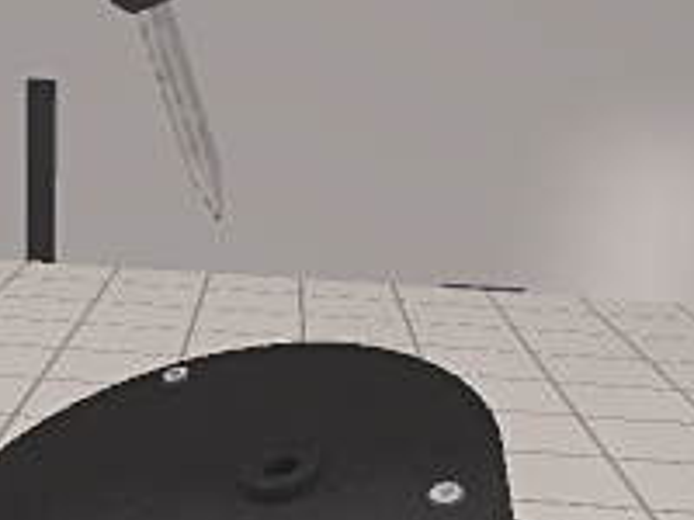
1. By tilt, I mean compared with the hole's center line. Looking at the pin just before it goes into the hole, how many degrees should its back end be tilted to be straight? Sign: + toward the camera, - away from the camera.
+6°
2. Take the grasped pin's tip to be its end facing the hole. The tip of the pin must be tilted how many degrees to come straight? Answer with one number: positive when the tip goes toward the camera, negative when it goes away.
-6°
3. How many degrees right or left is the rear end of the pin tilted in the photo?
2° left.
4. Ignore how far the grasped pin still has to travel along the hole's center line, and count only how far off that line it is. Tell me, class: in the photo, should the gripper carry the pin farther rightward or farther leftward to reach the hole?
It should carry it farther leftward.
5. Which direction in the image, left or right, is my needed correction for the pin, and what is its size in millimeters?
Left, 1.2 mm
